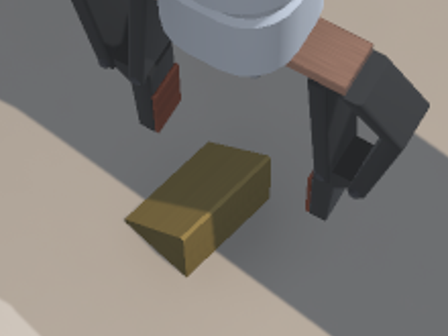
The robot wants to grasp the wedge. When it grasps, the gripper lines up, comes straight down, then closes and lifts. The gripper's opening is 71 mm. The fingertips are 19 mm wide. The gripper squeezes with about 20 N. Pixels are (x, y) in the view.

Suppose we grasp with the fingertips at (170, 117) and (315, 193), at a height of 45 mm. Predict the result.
The fingers miss it, and close on air.
